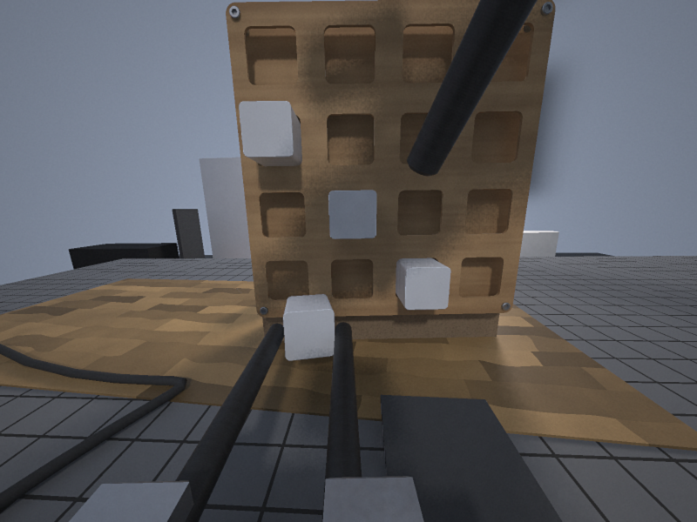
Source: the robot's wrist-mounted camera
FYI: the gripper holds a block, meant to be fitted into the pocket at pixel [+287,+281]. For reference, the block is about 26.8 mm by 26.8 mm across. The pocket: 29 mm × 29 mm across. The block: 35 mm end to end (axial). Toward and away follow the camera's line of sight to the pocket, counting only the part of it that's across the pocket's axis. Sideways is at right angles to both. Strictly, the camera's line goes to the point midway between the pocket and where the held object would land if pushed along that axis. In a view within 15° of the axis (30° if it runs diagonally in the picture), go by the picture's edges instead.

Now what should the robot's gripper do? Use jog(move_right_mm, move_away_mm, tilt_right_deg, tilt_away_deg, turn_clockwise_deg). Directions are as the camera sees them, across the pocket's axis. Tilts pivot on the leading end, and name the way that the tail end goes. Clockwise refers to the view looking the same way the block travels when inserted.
jog(-22.8, -12.2, -6, 11, 0)

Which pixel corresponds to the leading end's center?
[308, 314]

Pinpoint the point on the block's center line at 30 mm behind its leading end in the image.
[309, 331]

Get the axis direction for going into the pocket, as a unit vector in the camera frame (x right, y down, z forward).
[-0.01, -0.22, 0.98]

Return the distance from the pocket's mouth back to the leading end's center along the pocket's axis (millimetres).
7.6 mm

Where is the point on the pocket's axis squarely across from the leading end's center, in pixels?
[285, 284]

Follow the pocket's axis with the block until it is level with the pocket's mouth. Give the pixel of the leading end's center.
[309, 309]

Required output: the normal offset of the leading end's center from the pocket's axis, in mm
25.9 mm
